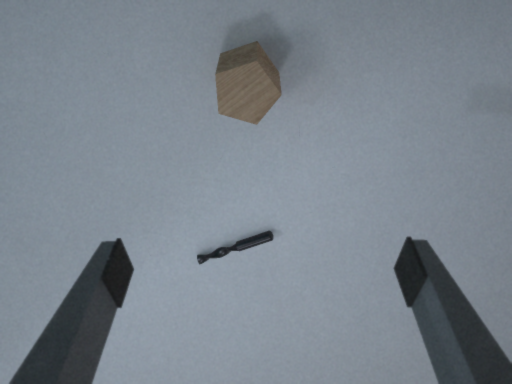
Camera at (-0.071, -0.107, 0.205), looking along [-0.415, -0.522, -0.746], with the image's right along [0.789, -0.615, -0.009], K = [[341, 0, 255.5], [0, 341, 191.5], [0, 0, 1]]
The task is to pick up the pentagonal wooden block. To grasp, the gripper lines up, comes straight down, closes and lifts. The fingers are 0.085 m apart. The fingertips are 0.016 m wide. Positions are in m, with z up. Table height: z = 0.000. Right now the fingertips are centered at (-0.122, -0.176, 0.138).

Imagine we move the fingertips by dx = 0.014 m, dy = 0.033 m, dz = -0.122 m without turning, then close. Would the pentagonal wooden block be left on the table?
Yes.

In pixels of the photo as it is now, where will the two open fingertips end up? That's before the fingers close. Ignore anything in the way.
(161, 22) and (327, 19)

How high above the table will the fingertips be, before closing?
0.016 m

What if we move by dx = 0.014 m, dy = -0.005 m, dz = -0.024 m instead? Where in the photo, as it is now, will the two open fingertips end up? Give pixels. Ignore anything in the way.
(183, 194) and (422, 192)

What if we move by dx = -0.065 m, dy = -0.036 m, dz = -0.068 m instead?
(140, 233) and (282, 233)

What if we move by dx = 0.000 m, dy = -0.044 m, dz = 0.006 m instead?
(220, 327) and (452, 327)

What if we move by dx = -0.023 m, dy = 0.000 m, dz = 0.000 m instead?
(87, 279) and (335, 278)

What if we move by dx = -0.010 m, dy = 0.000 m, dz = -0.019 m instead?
(125, 224) and (356, 222)

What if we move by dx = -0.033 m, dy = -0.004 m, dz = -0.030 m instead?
(108, 231) and (306, 230)

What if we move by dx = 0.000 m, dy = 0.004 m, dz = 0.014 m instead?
(101, 288) and (409, 287)
